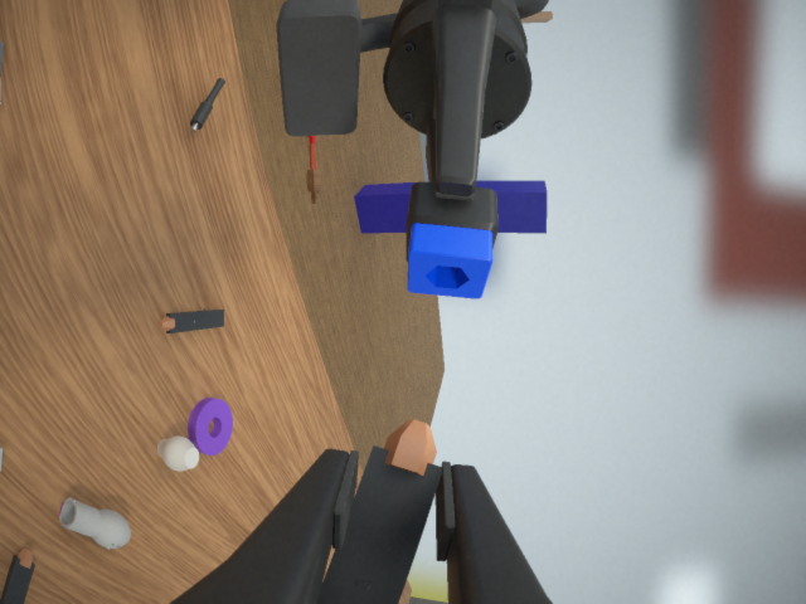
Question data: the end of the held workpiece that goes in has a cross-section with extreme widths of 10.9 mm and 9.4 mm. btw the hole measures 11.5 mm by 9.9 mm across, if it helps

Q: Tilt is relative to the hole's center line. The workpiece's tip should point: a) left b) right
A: a
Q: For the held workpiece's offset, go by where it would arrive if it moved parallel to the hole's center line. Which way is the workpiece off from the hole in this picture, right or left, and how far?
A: Left, 4 mm
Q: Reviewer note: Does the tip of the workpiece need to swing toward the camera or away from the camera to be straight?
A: The tip needs to swing 2° toward the camera.
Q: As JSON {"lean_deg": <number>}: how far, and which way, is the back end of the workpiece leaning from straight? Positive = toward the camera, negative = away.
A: {"lean_deg": 2}
